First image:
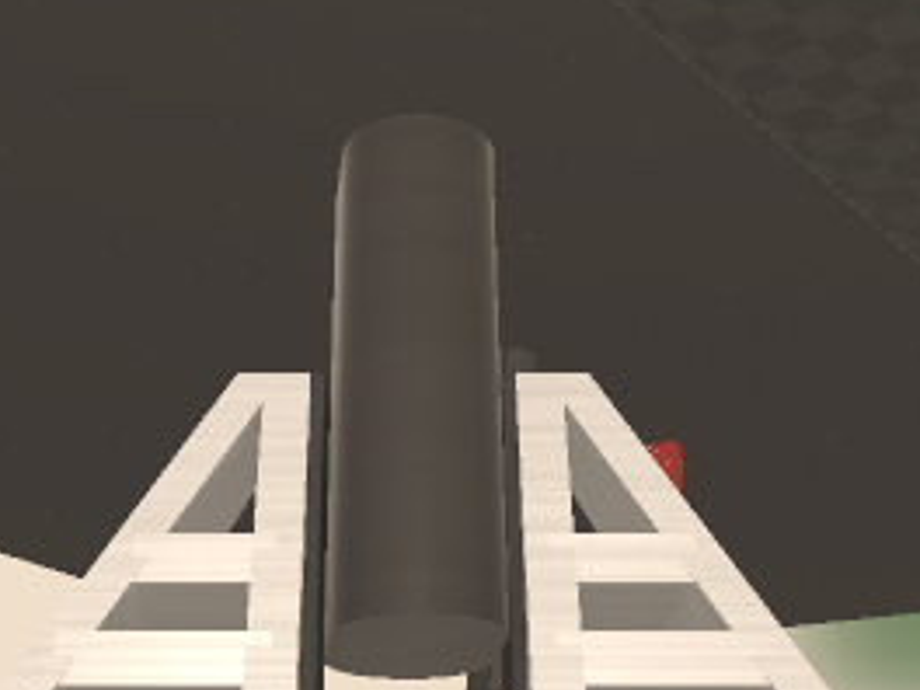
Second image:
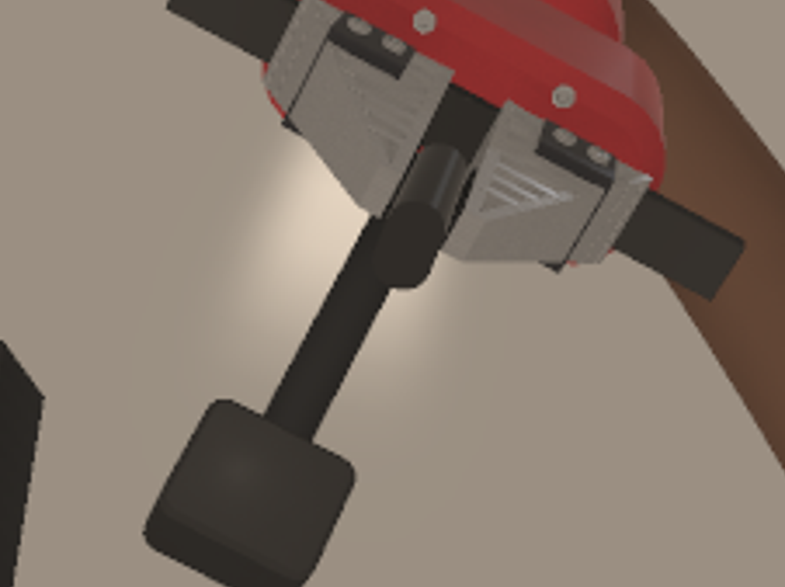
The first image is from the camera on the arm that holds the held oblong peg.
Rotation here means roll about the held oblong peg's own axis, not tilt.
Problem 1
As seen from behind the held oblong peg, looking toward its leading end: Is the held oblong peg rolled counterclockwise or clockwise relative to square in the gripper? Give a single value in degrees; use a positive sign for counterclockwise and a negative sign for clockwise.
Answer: -6.4
